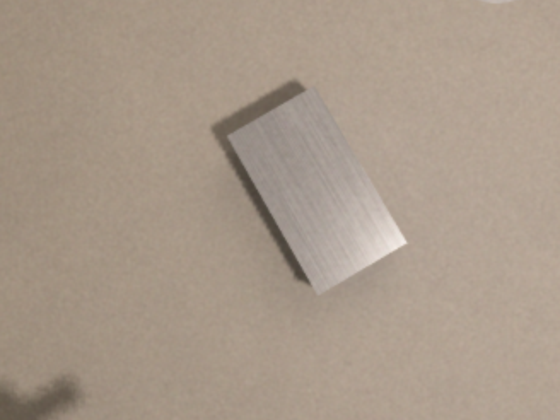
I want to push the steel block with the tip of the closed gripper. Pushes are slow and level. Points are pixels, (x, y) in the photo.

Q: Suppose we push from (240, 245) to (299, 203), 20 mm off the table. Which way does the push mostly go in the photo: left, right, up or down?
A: right

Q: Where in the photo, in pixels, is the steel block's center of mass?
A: (317, 190)

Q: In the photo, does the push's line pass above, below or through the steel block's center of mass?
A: Through it

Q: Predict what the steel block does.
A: It slides along with almost no turn.
